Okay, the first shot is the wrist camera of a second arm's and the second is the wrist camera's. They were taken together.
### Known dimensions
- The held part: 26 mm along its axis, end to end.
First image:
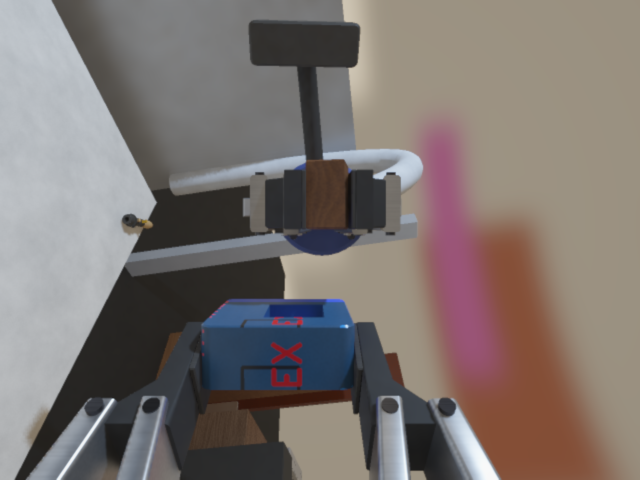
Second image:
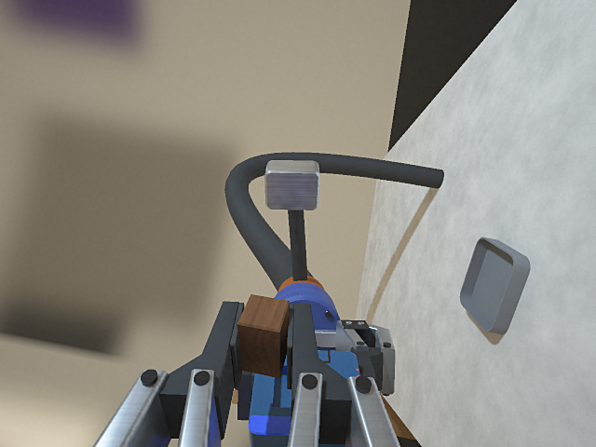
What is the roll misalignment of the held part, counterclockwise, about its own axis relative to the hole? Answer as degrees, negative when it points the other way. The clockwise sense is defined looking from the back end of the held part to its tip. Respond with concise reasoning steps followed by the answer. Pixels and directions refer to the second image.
Across its tip, its midline runs from (249, 355) to (283, 362)
Matched to the hole, that would run from (248, 358) to (283, 359)
So it's rolled about 11° clockwise
So: -11
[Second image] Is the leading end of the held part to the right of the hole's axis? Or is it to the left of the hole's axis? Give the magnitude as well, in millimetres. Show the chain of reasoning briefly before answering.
Tip at (266, 358), hole at (297, 385)
Gap along the axis ≈ 29.5 mm
Pushed straight in, it lands at (267, 405)
Its miss has a component of 29.1 px left
Scale that way ≈ 2.28 px/mm
Offset = 29.1 / 2.28 = 12.8 mm
So: 12.8 mm left
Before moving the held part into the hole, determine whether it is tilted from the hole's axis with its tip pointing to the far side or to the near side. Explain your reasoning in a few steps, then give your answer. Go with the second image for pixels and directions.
If it were straight, the held part would be seen about 39° from end-on
It's seen about 37° from end-on
Its back end leans 39 - 37 = 2° to the near side, so its tip points to the far side
So: Far side
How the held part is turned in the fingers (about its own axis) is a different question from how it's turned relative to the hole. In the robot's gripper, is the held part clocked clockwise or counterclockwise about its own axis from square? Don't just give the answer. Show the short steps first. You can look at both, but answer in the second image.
Across its tip, its midline runs from (249, 355) to (283, 362)
Square in the fingers, that would run from (248, 358) to (283, 359)
So it's rolled about 11° clockwise
So: Clockwise
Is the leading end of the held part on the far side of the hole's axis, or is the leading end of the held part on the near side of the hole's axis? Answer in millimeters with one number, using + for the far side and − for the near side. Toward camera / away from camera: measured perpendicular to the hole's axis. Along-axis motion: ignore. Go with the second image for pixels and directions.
-9.1
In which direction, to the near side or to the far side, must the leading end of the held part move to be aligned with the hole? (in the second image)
Far side
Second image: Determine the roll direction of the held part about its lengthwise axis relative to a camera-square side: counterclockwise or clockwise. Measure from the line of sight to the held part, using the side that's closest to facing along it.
Clockwise
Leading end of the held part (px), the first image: (327, 229)
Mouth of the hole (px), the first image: (295, 310)
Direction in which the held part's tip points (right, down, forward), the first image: [0.00, 1.00, -0.01]
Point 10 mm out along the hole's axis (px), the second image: (297, 371)
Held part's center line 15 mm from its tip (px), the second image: (265, 332)
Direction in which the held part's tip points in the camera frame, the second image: [-0.01, 0.85, 0.52]
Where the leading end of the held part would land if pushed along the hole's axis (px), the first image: (327, 304)
